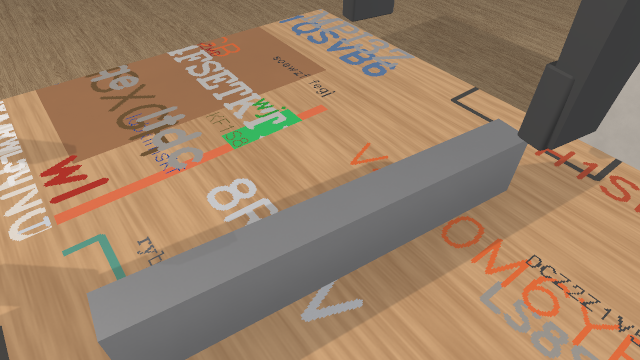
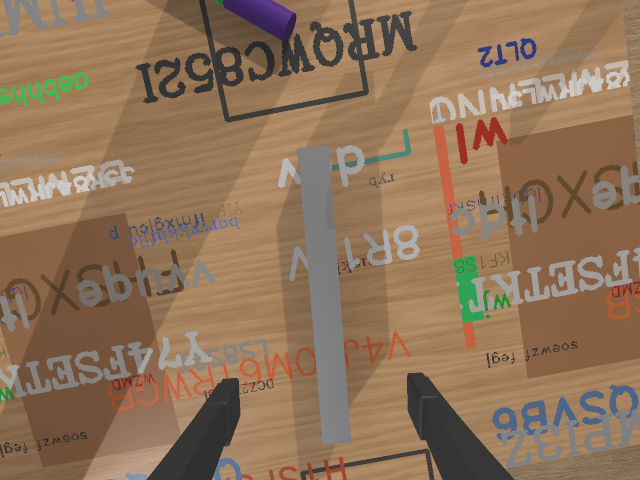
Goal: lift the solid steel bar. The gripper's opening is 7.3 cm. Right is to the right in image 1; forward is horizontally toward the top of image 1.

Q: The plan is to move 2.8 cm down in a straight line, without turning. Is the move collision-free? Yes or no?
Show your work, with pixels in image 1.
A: Path of the gripper's tip: [441, 61] to [424, 136]
Height above the table: 8.1 cm to 5.3 cm
Nothing is in the way.
Answer: Yes
